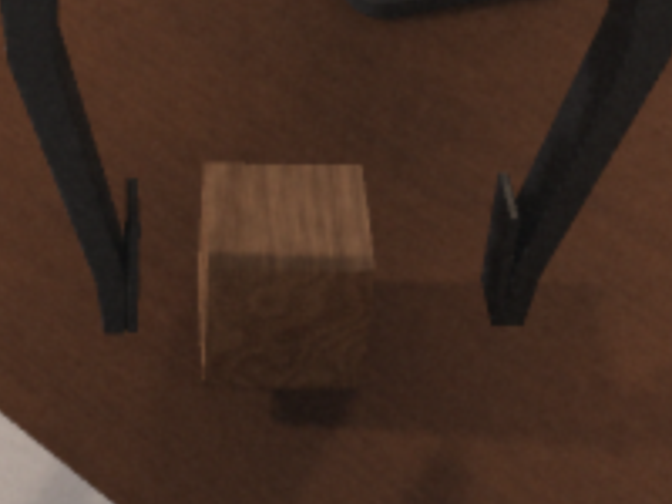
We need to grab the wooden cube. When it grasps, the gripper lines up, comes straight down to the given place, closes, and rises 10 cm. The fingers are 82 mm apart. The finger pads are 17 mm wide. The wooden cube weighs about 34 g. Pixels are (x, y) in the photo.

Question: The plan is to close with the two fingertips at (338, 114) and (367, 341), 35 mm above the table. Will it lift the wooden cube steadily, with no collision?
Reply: Yes
